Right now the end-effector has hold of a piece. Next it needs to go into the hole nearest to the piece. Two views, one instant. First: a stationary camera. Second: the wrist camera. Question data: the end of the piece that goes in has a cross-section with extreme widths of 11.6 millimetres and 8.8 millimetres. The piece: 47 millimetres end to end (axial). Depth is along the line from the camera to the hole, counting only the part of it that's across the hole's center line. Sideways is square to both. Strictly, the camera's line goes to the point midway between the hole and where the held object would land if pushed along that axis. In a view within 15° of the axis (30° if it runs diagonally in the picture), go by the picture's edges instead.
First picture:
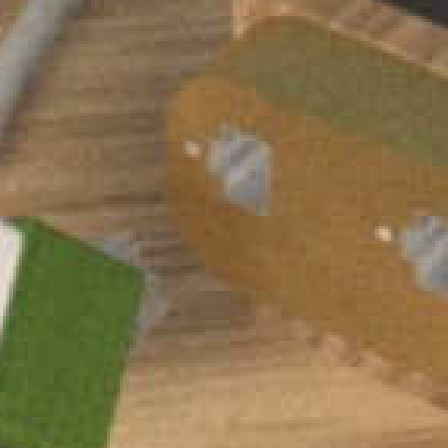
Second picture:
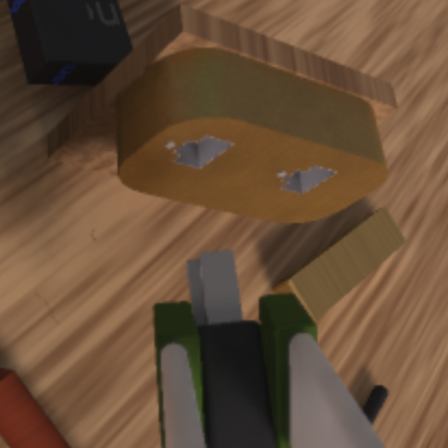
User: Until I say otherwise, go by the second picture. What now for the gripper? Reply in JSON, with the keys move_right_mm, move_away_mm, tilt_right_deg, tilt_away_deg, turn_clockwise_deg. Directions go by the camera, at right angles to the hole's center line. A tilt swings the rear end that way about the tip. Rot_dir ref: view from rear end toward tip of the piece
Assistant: {"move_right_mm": 0.0, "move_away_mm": 0.0, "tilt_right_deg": -2, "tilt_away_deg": -1, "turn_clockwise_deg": 33}
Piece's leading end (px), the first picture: (133, 272)
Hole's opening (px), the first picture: (245, 171)
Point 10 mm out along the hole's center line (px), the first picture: (201, 211)
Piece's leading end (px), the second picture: (214, 261)
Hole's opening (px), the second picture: (203, 152)
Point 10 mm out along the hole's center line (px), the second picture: (207, 194)
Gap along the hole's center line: 25 mm
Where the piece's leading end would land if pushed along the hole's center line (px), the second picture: (202, 152)
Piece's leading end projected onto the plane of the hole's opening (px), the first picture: (245, 171)
